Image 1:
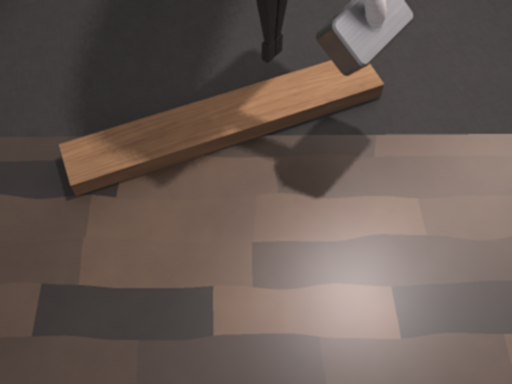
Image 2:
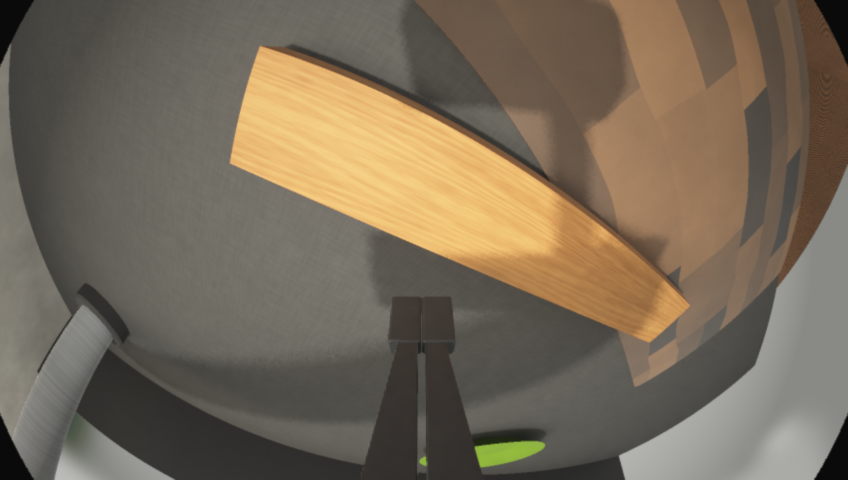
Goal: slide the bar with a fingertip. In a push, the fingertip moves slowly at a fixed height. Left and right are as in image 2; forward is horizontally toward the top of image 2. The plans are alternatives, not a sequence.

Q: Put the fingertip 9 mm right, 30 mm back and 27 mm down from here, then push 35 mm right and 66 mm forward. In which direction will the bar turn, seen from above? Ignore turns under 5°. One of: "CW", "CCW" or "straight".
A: CW

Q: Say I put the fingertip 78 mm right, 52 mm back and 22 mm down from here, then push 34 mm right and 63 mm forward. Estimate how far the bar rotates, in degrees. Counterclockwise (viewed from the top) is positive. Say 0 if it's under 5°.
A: 24

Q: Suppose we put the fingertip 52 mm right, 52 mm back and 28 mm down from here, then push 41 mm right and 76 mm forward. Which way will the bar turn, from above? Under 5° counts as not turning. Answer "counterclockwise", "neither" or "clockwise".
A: counterclockwise

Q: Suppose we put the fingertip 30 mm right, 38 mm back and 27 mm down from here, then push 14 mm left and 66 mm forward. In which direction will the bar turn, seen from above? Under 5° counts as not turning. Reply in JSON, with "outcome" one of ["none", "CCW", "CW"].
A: {"outcome": "CW"}

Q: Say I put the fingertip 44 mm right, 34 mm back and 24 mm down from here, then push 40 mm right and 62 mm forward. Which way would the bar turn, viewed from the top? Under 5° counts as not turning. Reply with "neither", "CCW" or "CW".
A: CCW

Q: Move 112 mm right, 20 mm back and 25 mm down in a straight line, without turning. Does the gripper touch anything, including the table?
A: Yes

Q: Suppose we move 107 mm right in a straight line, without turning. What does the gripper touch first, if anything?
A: Nothing

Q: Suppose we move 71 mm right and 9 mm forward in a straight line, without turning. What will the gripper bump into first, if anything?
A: Nothing

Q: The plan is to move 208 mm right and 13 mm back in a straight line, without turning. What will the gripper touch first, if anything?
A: Nothing

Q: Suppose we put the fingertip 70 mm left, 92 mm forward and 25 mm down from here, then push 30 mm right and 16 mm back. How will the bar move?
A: It slides along with almost no turn.
